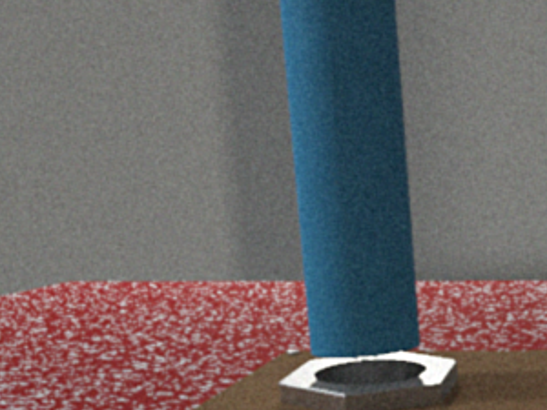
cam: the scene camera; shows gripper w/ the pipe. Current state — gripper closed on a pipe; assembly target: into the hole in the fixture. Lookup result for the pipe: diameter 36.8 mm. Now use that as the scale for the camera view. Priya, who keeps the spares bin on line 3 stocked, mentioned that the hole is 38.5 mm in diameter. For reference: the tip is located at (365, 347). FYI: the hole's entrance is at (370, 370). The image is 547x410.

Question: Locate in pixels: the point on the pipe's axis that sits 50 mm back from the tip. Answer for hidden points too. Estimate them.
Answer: (353, 198)
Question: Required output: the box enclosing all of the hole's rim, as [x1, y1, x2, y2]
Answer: [313, 358, 427, 385]
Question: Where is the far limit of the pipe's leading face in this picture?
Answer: (365, 337)
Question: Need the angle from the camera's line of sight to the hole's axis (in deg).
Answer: 77 deg
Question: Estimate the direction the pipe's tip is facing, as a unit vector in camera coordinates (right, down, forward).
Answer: [0.07, 0.99, 0.13]
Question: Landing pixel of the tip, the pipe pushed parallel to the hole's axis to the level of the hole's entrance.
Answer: (367, 370)
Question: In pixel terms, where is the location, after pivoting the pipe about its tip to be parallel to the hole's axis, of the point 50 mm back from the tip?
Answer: (357, 197)
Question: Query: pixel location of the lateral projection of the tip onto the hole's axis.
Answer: (369, 347)
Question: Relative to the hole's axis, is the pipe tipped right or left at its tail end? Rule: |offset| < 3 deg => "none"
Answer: none
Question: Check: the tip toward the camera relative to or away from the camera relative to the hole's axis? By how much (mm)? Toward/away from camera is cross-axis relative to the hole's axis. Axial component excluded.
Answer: Unclear from this view: probably between 3 mm toward and 9 mm away. I'd look again from closer, or from another side.
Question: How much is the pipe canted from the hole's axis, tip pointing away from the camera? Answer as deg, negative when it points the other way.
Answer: -1
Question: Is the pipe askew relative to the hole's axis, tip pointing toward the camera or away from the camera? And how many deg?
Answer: toward, 1 deg
